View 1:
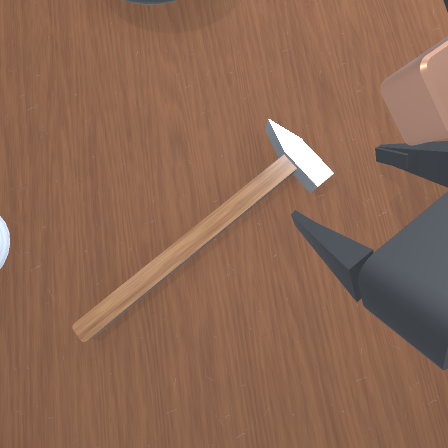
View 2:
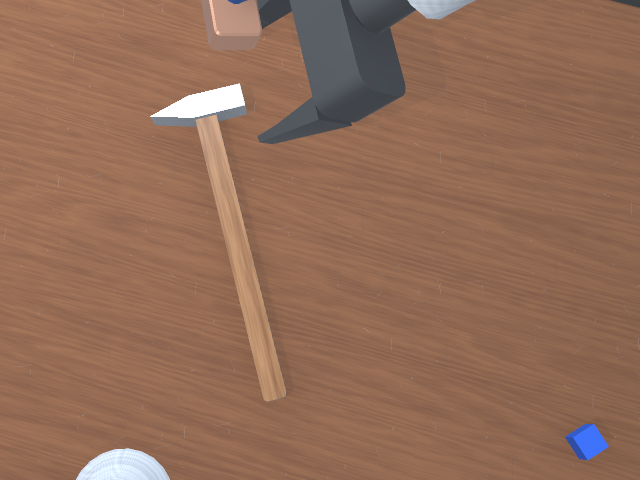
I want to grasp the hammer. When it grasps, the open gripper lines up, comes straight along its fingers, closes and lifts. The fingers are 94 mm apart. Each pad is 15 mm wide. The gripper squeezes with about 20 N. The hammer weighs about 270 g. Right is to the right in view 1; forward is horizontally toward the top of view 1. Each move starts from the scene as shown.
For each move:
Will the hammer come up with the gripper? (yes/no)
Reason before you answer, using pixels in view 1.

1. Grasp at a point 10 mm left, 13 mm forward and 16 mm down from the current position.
Open fingertips: [281, 205] and [354, 149]
Their height above the table: 11 mm
Way in: clear.
The fingers overlap it by 12 mm from their tips.
Width at the pads: 20 mm
Once gripped, the pads press on it head-on.
Weight: about 270 g
Center of mass: [281, 172]
The pads can hold that.
Answer: yes

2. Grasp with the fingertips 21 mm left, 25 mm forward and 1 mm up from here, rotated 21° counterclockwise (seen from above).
Open fingertips: [288, 201] and [336, 118]
Their height above the table: 29 mm
Way in: clear.
Between the pads: nothing. They close 4 mm short of it.
Answer: no

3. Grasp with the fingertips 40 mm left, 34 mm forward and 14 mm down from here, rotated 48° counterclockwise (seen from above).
Open fingertips: [285, 201] and [289, 112]
Their height above the table: 14 mm
Way in: clear.
The fingers overlap it by 17 mm from their tips.
They meet a corner or a slope.
That's too steep for friction to hold.
Answer: no

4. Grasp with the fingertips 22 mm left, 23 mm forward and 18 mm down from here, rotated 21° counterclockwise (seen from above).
Open fingertips: [282, 207] and [327, 130]
Their height above the table: 9 mm
Way in: clear.
The fingers overlap it by 23 mm from their tips.
Width at the pads: 28 mm
Once gripped, the pads press on it head-on.
Weight: about 270 g
Center of mass: [281, 172]
The pads can hold that.
Answer: yes

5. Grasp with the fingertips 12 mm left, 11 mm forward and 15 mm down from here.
Open fingertips: [279, 207] and [353, 151]
Their height above the table: 12 mm
Way in: clear.
The fingers overlap it by 10 mm from their tips.
Width at the pads: 20 mm
Once gripped, the pads press on it head-on.
Weight: about 270 g
Center of mass: [281, 172]
The pads can hold that.
Answer: yes

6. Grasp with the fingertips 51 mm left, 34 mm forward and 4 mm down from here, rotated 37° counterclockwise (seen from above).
Open fingertips: [266, 198] and [290, 108]
Their height above the table: 24 mm
Way in: clear.
The fingers overlap it by 3 mm from their tips.
They meet a corner or a slope.
That's too steep for friction to hold.
Answer: no

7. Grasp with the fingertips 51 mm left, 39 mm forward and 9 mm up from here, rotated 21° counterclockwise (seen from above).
Open fingertips: [255, 182] and [306, 99]
Their height above the table: 36 mm
Way in: clear.
Between the pads: nothing. They close 14 mm to the side of it.
Answer: no
